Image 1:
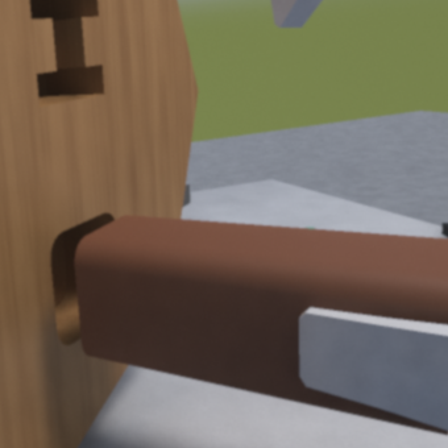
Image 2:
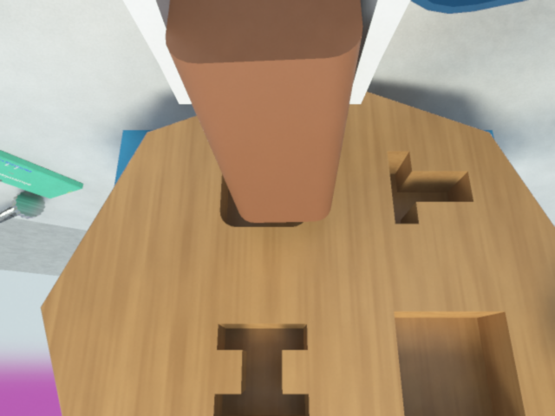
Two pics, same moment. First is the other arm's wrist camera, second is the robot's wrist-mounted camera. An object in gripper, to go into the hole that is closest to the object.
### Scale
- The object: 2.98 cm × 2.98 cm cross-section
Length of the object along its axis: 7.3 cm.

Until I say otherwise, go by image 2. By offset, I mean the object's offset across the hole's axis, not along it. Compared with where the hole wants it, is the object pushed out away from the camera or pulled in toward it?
Pulled in
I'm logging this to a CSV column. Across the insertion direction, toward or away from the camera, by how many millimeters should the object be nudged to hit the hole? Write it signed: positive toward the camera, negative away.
-3
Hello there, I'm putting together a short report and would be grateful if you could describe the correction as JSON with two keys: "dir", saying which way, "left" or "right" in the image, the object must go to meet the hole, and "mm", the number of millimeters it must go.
{"dir": "left", "mm": 7}
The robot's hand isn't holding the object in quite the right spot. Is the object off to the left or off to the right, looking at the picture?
It's off to the right.
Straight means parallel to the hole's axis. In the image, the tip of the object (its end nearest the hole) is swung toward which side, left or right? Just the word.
right
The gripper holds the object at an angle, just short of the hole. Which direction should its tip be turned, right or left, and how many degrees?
Left, 3.5 degrees
